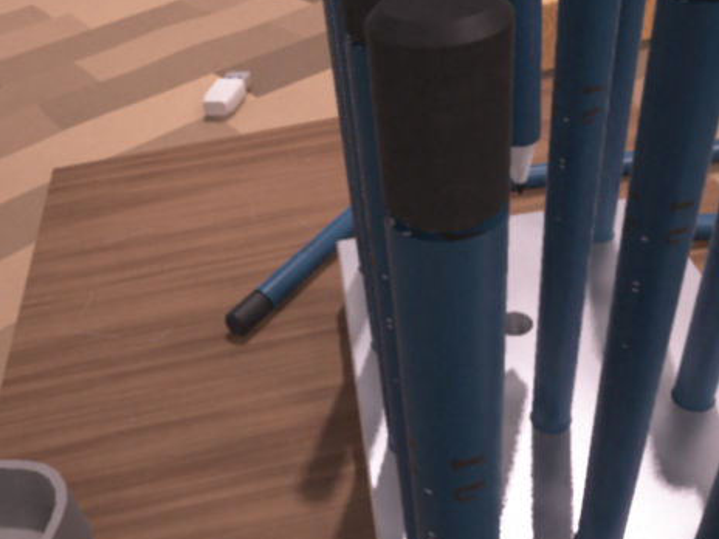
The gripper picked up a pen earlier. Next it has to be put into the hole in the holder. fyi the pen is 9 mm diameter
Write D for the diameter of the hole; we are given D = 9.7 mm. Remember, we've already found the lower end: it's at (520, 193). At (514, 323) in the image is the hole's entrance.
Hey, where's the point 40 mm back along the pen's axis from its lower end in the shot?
(518, 16)

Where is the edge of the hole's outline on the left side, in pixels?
(495, 323)

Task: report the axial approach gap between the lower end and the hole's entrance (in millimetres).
39.5 mm

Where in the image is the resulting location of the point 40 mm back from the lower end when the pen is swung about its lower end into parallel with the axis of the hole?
(527, 14)

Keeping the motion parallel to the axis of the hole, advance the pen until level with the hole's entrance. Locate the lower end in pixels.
(515, 323)

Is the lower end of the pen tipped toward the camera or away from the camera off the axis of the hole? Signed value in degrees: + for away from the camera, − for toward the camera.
+1

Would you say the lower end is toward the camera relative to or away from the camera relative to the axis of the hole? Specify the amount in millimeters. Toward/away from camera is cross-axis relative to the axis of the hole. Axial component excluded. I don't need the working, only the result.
away, 0.2 mm

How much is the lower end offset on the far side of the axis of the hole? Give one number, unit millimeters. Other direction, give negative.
+0.2

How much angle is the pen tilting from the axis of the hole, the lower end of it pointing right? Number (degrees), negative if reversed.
+2

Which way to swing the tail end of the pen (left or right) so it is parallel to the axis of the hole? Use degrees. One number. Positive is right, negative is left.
+2
